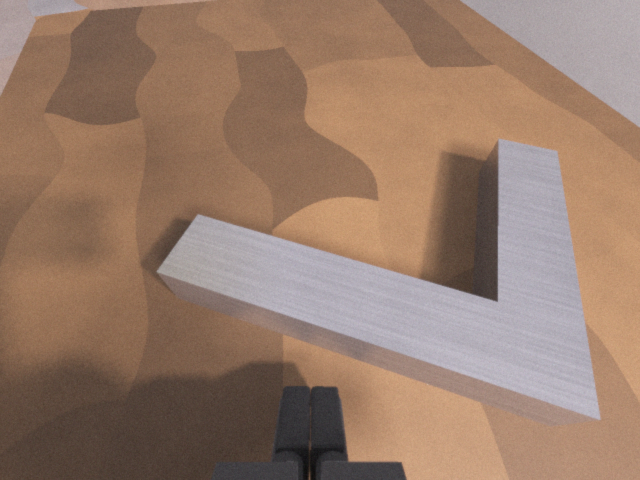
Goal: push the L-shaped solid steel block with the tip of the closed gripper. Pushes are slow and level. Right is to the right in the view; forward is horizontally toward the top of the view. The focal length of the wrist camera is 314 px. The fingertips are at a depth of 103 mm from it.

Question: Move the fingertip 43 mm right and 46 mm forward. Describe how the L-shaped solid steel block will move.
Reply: It slides along with almost no turn.

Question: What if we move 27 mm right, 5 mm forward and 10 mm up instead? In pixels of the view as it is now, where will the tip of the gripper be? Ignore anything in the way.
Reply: (396, 387)

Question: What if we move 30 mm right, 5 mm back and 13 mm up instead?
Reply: (414, 423)

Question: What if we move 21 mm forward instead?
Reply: (310, 344)
